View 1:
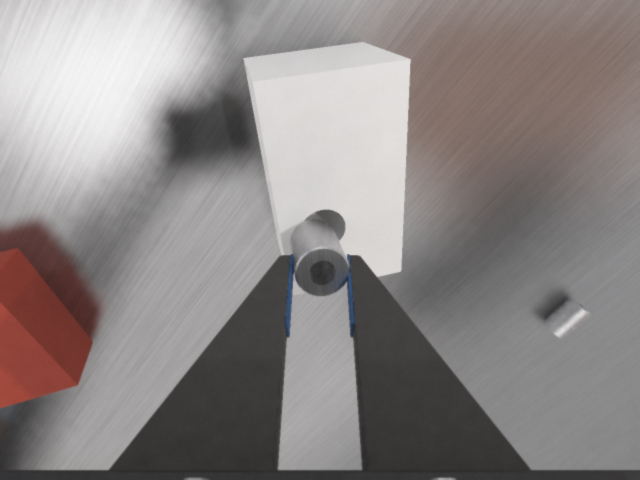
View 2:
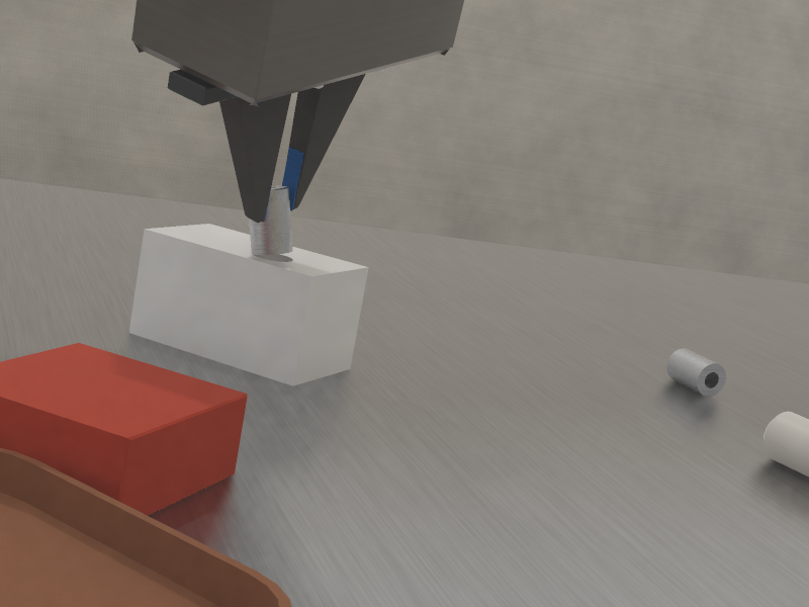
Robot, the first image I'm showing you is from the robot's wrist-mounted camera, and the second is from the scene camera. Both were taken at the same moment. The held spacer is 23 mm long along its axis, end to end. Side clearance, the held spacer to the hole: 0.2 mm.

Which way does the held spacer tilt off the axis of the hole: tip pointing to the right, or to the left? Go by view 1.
right
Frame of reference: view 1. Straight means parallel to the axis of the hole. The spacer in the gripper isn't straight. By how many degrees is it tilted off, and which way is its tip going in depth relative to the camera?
13.3°, tip away from the camera
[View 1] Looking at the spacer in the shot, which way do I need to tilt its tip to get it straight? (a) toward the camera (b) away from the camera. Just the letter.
a
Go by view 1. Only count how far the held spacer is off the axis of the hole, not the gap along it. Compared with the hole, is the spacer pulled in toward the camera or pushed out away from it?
Pushed out
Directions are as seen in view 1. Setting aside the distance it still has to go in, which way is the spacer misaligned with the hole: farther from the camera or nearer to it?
Farther
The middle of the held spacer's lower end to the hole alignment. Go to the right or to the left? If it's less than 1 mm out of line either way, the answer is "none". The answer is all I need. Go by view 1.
right
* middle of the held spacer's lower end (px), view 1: (313, 241)
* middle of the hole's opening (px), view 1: (323, 230)
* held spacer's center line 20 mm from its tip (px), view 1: (321, 268)
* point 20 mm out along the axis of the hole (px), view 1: (339, 266)
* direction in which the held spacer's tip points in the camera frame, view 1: [-0.12, -0.36, 0.92]
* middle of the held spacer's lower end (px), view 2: (272, 252)
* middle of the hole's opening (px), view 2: (272, 256)
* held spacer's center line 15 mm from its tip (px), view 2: (269, 210)
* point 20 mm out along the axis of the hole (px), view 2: (281, 202)
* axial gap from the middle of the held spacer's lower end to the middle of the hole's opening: 2.4 mm
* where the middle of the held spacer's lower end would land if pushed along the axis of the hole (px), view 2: (271, 258)
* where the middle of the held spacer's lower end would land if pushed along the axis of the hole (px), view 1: (312, 237)
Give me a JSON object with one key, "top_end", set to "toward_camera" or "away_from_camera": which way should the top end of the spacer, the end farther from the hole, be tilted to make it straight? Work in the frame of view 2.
{"top_end": "toward_camera"}
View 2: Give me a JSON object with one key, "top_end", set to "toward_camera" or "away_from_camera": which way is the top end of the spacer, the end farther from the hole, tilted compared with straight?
{"top_end": "away_from_camera"}
